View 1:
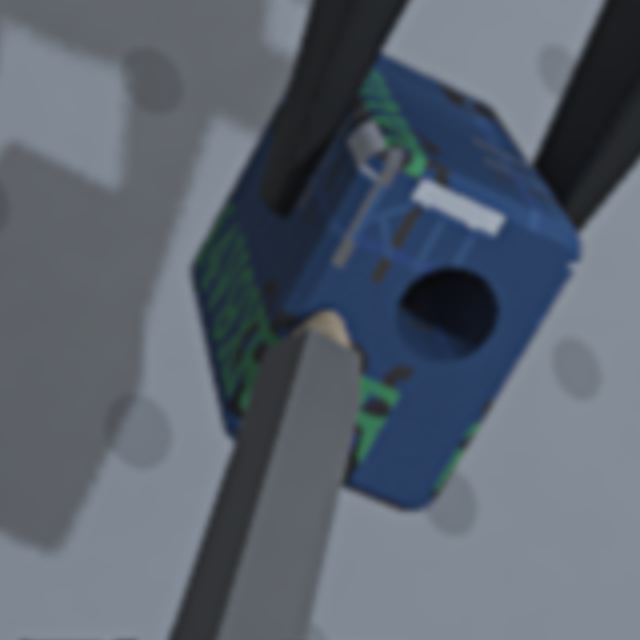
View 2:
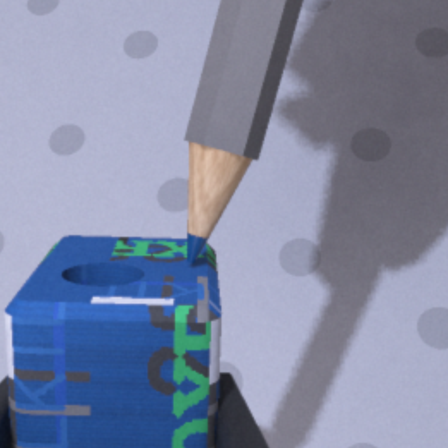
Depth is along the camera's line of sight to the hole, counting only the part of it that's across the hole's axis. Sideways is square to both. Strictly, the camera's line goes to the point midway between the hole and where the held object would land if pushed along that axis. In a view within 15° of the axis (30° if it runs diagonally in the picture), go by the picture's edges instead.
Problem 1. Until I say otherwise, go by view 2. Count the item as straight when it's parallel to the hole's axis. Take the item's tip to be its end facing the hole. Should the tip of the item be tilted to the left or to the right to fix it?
The tip should be tilted to the right.
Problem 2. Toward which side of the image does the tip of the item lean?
Left
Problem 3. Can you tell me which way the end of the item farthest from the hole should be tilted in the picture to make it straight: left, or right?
Left
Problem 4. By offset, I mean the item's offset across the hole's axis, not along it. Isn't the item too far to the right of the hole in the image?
Yes
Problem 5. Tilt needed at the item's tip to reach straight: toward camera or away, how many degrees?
Away, 6°
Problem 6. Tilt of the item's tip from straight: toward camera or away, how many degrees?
Toward, 6°
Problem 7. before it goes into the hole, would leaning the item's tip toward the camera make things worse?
yes
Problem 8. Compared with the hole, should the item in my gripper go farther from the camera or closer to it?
It should go closer to the camera.
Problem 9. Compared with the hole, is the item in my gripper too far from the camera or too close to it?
It's too far from the camera.
